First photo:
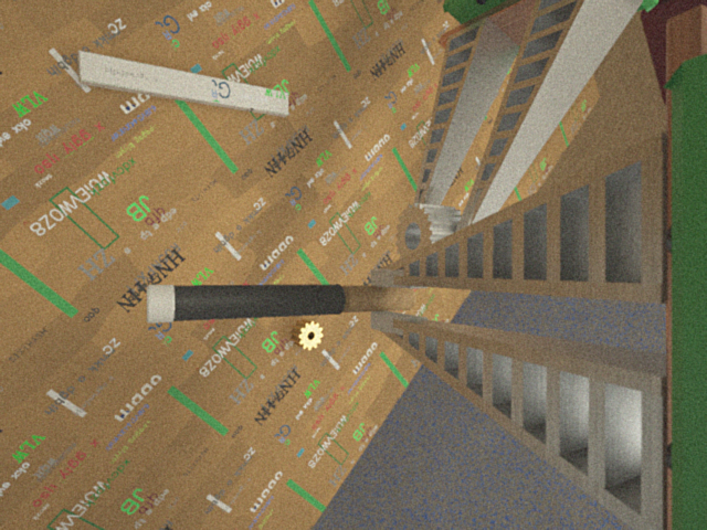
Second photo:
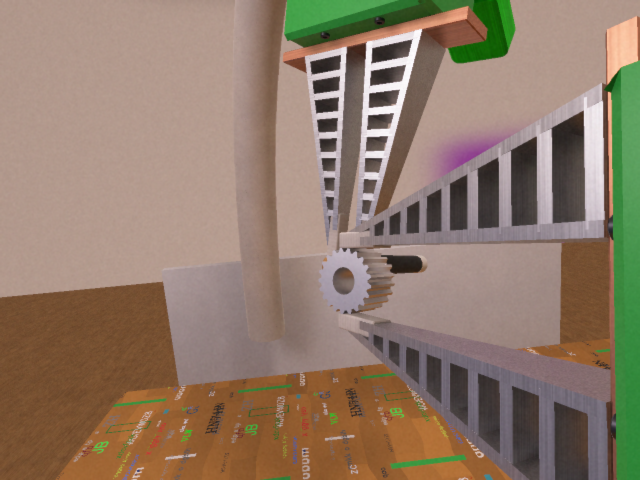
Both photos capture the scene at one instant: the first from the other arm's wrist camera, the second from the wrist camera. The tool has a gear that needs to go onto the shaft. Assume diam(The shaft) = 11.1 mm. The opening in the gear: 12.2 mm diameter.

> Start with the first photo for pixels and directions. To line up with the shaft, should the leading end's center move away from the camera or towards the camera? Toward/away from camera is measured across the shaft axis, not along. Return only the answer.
towards
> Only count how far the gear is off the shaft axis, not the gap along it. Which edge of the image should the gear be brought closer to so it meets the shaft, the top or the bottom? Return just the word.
bottom
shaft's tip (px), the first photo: (411,297)
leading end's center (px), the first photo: (412,236)
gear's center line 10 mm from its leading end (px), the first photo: (430,237)
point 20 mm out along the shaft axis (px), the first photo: (447,296)
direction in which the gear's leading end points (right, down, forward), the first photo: [-0.90, -0.01, -0.45]
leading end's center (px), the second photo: (368,279)
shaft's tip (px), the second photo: (327,266)
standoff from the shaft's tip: 1.4 mm
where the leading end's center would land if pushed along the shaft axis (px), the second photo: (369,279)
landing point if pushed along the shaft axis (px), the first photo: (409,236)
